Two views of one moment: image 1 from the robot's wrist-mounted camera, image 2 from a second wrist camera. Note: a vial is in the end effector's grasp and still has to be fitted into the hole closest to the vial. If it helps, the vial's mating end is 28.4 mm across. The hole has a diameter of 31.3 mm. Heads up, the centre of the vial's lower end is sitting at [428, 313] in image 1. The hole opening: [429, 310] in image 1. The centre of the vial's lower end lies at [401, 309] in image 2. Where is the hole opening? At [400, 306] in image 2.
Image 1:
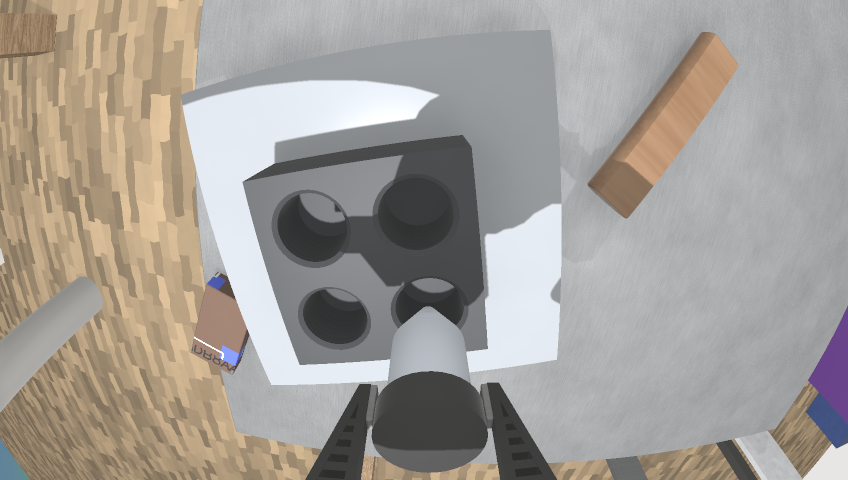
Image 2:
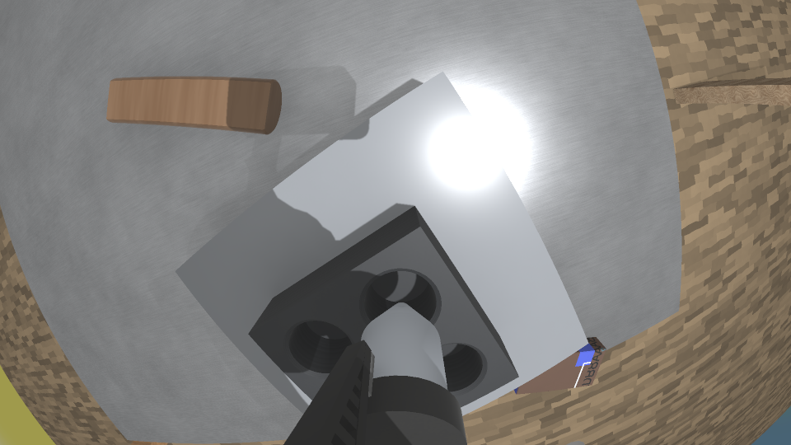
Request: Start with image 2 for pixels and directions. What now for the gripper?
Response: It's lined up and straight, so guide it straight in.
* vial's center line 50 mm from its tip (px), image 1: [429, 388]
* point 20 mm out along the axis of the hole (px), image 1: [430, 336]
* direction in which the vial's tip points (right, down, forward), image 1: [-0.01, -0.35, 0.94]
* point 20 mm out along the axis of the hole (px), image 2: [401, 331]
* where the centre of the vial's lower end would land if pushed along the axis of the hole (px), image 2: [401, 307]
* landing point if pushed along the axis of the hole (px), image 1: [428, 310]
